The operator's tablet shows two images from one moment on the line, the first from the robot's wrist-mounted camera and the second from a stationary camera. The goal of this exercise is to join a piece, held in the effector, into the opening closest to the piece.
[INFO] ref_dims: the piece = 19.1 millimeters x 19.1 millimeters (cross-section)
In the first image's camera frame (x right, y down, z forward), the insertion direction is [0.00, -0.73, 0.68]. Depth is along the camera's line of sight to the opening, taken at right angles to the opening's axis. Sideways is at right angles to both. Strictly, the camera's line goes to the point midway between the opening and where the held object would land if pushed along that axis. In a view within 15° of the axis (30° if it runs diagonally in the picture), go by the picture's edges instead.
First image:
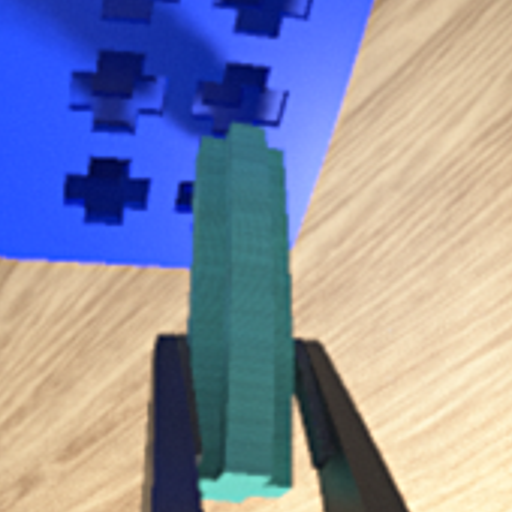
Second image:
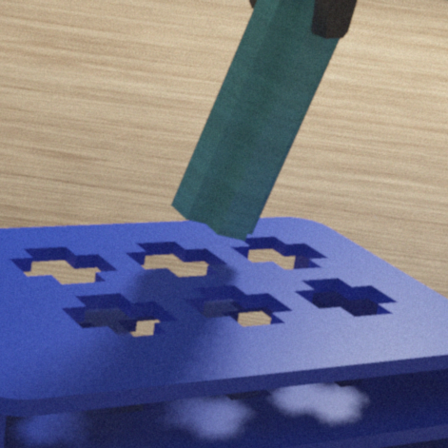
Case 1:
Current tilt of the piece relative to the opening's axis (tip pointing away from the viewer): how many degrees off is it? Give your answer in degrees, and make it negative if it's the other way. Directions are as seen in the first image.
-10
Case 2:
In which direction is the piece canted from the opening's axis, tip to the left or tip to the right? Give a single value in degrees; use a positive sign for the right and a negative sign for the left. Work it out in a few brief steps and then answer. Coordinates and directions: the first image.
Tip at (239, 154)
50 mm back along its center line: (238, 352)
If it were straight, that would be at (283, 318)
The difference has a component of 54.2 px to the left
At about 5.48 px/mm, that's 54.2 / 5.48 = 9.9 mm
Its back end leans asin(9.9 / 50) = 11° that way, so its tip points to the right
=> +11
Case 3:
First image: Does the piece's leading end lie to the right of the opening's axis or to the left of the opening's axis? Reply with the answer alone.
left
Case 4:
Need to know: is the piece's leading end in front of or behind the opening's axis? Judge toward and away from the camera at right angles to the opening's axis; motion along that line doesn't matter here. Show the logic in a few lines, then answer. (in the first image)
The first image: tip at (239, 154), opening at (240, 104)
The second image: tip at (211, 220), opening at (176, 258)
Let g be the gap along the axis, d the offset away from the first image's camera, and s the offset to the right in the first image
s ≈ -3.8 mm
In the first image it looks 10.7 mm out along the axis: 0.53 g + 0.85 d + 0.02 s = 10.7
In the second image it looks 9.9 mm out along the axis: 0.94 g + 0.28 d + 0.18 s = 9.9
Solving: g = 9.2 mm, d = 6.9 mm
=> behind
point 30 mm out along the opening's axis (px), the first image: (265, 181)
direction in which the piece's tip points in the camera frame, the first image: [0.12, -0.86, 0.49]
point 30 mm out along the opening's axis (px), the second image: (193, 132)
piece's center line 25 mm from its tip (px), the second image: (254, 121)
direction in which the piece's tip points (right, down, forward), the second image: [-0.39, 0.85, 0.35]
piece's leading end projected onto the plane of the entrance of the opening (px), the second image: (206, 257)
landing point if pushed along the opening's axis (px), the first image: (232, 132)
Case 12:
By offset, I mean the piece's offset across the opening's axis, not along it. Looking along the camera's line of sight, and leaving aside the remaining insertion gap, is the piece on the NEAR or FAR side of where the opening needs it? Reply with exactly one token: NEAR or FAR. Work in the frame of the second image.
FAR
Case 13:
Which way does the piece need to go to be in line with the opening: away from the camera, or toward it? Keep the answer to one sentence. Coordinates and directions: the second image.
It needs to go toward the camera.
